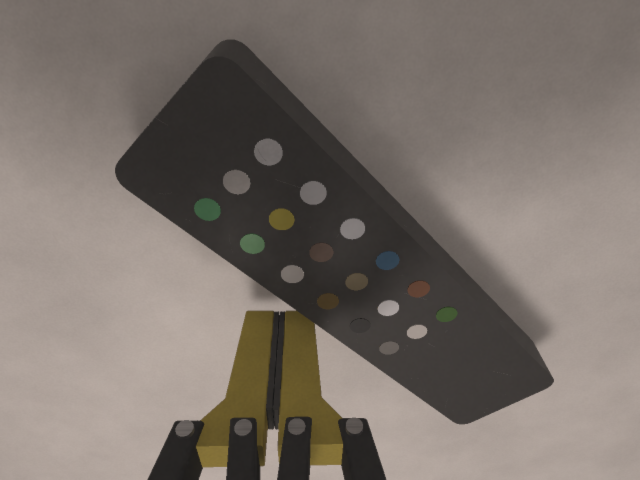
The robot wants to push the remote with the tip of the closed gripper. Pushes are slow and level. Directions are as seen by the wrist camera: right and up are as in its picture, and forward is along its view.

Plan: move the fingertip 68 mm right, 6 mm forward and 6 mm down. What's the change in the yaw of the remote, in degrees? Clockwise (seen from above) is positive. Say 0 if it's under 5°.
-22
